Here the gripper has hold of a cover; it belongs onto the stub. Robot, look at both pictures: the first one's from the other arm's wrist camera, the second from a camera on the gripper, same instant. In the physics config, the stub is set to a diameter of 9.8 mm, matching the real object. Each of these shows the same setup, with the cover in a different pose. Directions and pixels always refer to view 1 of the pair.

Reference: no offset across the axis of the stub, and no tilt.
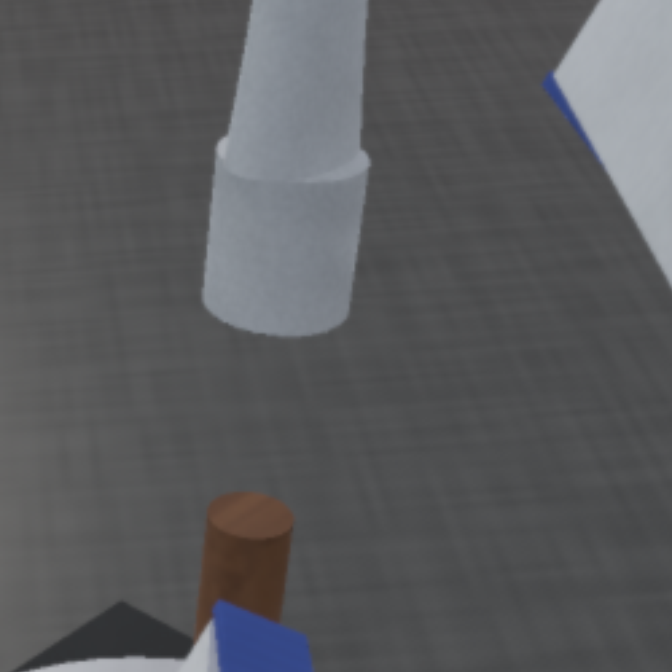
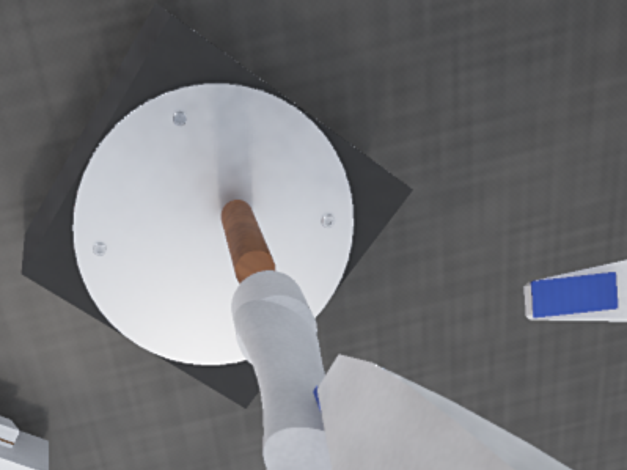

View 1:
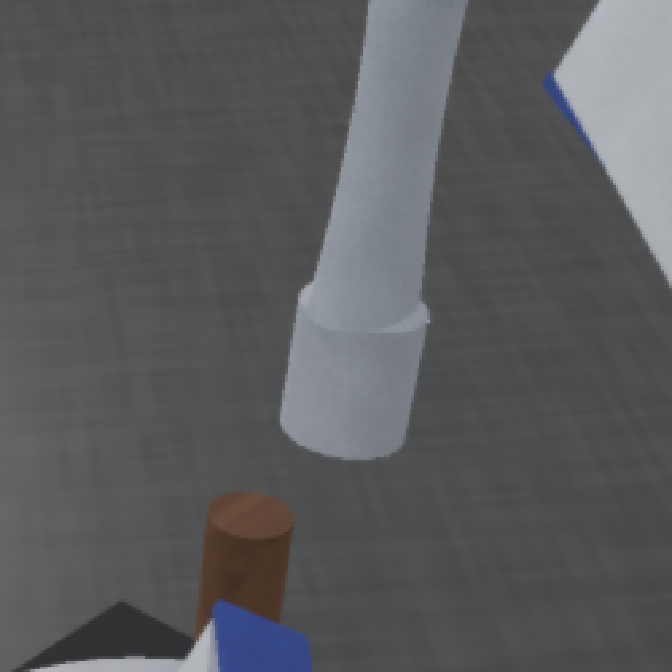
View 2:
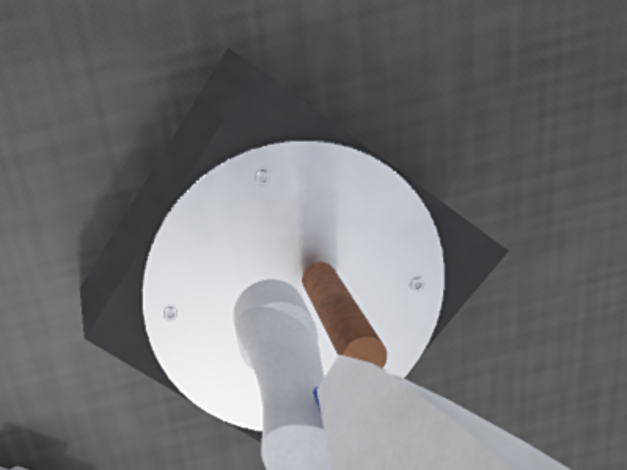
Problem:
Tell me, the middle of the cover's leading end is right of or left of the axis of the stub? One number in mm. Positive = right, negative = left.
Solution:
9.3
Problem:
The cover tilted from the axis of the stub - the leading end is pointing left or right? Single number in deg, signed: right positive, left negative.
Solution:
-2
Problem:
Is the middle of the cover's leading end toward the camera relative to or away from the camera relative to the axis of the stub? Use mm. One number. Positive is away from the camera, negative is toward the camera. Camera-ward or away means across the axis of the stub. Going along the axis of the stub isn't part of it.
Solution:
21.8
